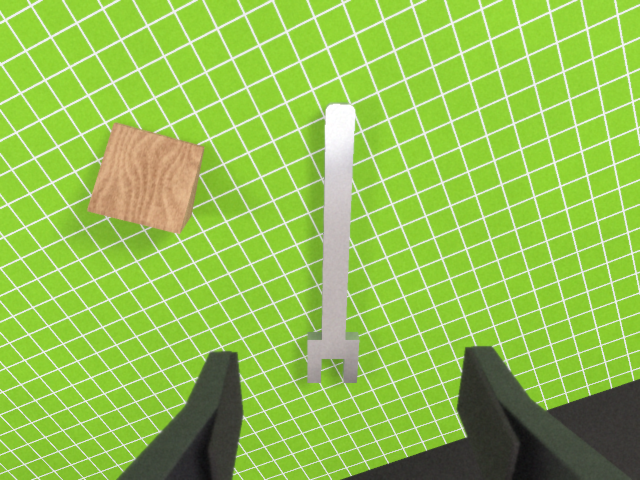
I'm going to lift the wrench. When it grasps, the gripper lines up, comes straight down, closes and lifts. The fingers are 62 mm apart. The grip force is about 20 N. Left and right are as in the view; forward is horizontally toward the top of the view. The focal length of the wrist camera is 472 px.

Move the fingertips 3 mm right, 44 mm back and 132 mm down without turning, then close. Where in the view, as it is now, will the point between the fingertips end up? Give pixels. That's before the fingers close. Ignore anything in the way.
(335, 286)

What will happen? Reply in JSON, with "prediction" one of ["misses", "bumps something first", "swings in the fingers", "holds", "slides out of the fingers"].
{"prediction": "holds"}

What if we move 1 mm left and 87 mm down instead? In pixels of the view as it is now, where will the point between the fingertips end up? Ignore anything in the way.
(332, 250)

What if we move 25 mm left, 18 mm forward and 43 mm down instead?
(270, 258)

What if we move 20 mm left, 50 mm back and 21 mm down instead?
(287, 450)

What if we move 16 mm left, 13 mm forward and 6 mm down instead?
(293, 329)

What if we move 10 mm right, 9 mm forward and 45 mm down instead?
(370, 276)
